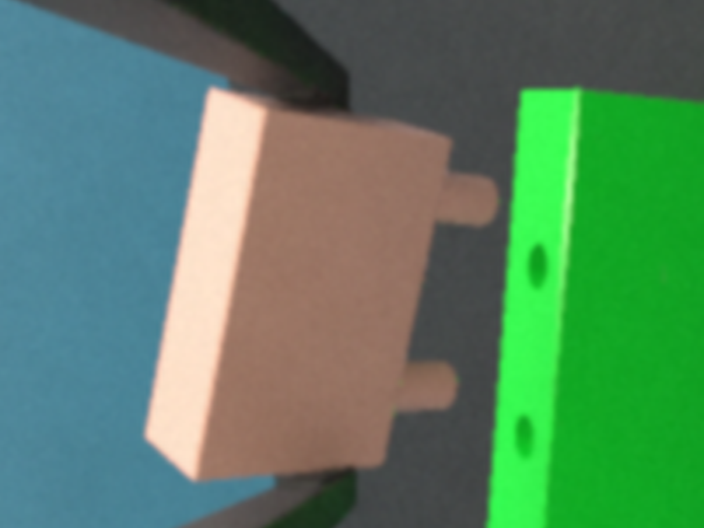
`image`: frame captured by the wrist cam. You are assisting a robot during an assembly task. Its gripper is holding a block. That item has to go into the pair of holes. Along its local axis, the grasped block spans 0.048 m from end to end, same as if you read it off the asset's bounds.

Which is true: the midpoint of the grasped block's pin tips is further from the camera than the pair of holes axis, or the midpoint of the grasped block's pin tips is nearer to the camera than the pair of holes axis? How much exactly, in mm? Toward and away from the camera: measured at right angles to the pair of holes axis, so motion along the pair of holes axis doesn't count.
Nearer, 14 mm
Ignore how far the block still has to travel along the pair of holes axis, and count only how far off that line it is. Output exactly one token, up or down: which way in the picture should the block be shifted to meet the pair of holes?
down
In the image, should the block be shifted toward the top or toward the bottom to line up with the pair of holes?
Toward the bottom
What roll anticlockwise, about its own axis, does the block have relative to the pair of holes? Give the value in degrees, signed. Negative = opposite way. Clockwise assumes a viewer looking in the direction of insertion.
-7
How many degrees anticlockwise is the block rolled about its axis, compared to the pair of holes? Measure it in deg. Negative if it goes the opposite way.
-7
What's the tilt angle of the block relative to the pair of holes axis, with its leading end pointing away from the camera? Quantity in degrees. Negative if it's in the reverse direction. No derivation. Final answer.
17
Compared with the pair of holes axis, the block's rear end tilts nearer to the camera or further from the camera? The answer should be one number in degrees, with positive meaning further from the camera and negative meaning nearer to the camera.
-17
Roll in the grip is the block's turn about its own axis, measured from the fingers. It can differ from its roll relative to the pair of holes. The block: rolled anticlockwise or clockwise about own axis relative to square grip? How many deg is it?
Clockwise, 17°
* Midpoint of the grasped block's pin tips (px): (464, 294)
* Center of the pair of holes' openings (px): (530, 352)
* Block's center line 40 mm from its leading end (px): (253, 284)
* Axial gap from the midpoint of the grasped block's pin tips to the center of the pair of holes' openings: 19 mm
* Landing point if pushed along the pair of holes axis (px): (564, 295)
